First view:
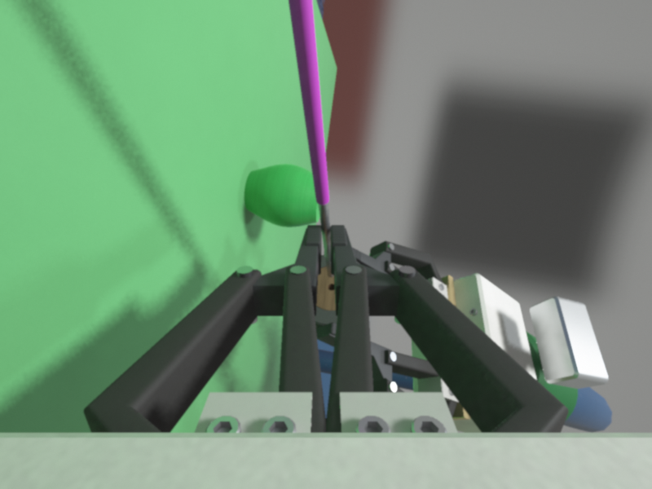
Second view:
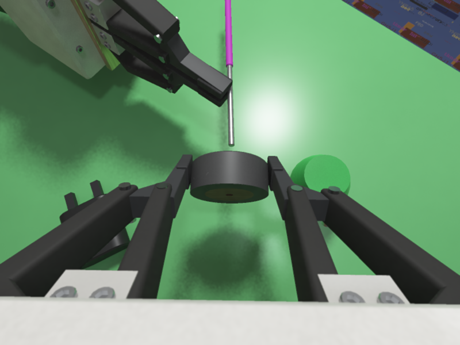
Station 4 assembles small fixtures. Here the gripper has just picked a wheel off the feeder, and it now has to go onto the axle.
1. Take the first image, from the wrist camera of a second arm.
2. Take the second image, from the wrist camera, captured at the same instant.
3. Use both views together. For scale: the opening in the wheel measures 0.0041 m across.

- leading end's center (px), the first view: (331, 287)
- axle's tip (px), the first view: (331, 274)
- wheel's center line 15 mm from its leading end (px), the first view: (332, 299)
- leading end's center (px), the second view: (229, 165)
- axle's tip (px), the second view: (231, 145)
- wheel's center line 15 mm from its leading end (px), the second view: (229, 191)
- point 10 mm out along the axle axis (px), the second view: (231, 161)
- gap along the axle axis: 12 mm
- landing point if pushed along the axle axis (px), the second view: (229, 145)
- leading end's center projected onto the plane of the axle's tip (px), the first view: (330, 276)
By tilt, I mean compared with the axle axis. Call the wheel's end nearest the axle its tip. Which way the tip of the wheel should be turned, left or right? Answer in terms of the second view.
It should be turned to the left.
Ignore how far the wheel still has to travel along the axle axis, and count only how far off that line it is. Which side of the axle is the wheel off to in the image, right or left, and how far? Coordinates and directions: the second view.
Left, 1 mm
